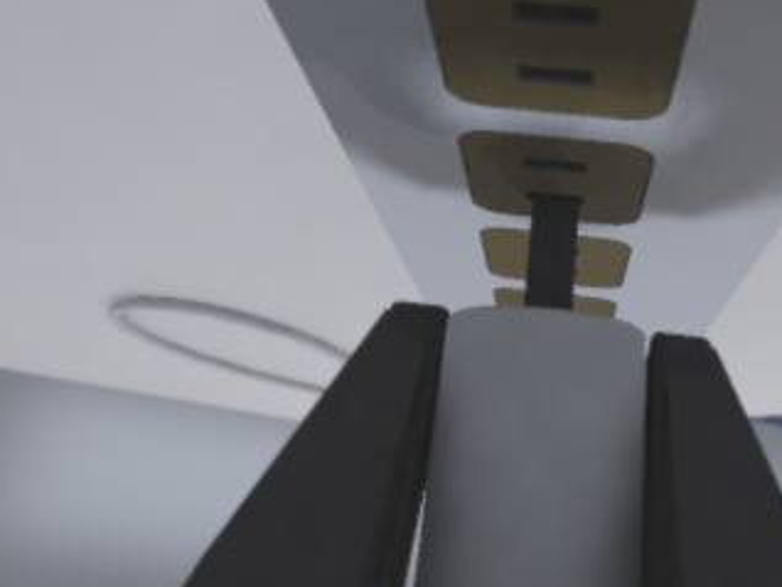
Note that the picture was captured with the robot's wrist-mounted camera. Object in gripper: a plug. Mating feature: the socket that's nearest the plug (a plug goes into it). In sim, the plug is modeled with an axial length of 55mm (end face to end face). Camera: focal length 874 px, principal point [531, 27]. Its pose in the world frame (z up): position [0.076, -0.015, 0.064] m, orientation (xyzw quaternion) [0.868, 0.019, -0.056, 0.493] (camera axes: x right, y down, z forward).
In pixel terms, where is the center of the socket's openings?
[555, 182]
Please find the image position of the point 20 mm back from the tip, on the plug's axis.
[544, 359]
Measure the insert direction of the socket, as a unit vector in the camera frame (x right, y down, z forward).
[0.12, -0.85, 0.51]
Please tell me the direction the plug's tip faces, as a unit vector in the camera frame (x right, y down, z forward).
[0.09, -0.86, 0.50]
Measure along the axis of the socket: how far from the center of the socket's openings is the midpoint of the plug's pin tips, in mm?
2.5 mm
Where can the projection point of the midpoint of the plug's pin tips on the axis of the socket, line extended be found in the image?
[553, 200]
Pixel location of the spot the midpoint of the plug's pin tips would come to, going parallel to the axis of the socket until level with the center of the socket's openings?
[556, 195]
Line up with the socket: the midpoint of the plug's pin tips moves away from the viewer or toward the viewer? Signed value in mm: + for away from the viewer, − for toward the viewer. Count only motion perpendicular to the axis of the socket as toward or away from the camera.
-5.1
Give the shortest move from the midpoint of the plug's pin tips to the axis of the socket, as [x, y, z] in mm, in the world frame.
[-0.2, 5.1, 0.0]
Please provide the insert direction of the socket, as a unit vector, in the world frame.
[0.00, 0.00, -1.00]
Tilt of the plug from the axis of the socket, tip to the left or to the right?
Left
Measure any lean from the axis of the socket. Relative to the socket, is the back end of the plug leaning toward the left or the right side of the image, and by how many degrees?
Toward the right side, 1.7 degrees
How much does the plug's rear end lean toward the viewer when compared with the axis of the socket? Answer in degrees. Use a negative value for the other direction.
-0.4
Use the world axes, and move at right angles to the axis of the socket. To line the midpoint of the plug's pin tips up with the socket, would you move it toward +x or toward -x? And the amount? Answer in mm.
0.2 mm -x
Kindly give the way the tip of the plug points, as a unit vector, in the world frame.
[-0.03, 0.01, -1.00]
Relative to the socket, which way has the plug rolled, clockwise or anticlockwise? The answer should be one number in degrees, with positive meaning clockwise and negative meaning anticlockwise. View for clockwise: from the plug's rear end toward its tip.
1.5
